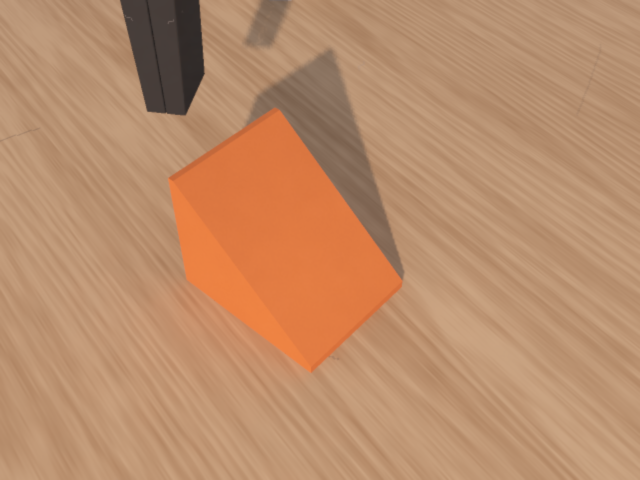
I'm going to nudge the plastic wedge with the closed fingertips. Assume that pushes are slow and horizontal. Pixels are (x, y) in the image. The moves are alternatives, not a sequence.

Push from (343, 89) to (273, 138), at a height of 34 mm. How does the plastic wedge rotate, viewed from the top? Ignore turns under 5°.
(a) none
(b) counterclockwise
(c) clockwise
b

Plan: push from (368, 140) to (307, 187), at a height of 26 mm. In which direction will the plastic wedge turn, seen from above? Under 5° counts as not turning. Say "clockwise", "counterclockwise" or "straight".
straight

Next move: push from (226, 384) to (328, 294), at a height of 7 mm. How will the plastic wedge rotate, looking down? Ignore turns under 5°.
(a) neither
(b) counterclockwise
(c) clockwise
b

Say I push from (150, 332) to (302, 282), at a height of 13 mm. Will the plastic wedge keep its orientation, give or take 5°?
No

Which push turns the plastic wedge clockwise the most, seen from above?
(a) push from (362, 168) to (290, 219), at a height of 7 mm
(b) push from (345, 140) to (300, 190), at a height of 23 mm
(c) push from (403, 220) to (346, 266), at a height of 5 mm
(c)

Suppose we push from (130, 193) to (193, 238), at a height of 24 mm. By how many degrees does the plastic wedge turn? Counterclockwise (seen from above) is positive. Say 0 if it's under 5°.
20

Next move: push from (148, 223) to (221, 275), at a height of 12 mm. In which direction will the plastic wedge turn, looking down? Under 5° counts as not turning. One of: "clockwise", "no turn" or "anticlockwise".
anticlockwise
